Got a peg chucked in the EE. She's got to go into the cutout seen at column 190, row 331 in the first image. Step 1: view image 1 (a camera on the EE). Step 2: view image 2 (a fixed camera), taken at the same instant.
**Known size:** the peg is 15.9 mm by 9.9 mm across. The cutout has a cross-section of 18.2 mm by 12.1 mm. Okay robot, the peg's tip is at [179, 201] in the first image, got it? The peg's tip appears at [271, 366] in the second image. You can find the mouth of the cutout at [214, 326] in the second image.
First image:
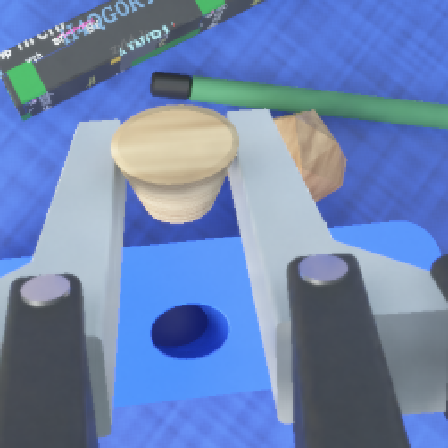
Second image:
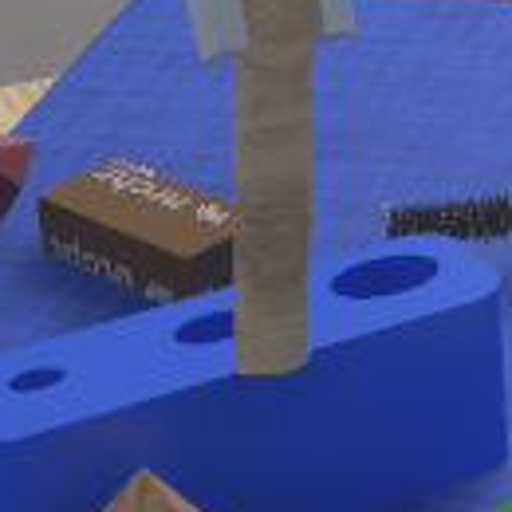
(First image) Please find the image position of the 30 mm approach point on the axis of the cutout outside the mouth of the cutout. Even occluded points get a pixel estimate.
[206, 339]
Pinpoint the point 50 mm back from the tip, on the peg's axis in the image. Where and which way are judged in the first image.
[177, 179]
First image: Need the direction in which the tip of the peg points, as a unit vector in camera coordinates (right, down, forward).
[0.00, 0.20, 0.98]
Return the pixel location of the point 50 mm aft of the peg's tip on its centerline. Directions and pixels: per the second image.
[272, 138]
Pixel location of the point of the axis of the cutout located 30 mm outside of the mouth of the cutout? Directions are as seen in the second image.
[201, 200]
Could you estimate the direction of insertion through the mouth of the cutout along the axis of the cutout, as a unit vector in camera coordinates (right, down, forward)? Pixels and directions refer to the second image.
[0.10, 0.90, 0.42]
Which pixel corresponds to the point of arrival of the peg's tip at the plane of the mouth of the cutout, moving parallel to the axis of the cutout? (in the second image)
[273, 385]
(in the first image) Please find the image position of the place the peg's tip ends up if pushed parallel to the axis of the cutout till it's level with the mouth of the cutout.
[177, 203]
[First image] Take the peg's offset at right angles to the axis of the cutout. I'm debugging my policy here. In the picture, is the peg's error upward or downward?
Upward
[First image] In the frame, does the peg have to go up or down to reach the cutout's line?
It has to go down in the frame.
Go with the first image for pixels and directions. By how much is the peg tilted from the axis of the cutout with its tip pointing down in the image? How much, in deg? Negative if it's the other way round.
-1
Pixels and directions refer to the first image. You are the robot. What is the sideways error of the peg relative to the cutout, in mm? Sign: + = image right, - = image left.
-3 mm
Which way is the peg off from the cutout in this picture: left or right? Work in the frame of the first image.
left
